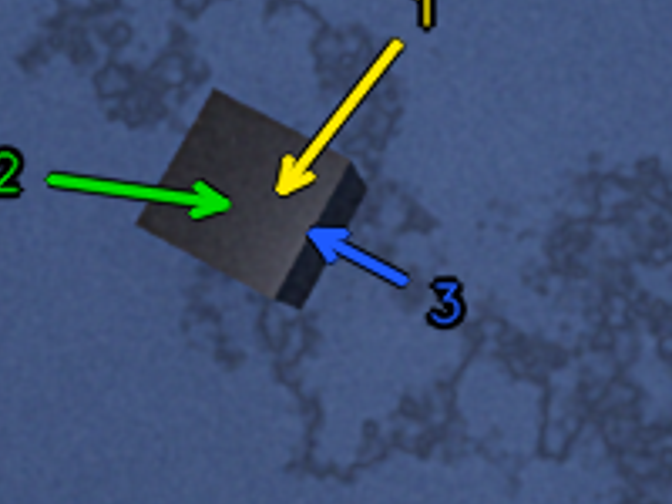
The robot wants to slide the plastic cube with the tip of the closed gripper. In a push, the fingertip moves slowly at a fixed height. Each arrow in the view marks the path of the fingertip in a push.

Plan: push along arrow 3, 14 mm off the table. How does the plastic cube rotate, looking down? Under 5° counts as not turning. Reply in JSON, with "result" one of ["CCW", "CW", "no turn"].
{"result": "no turn"}
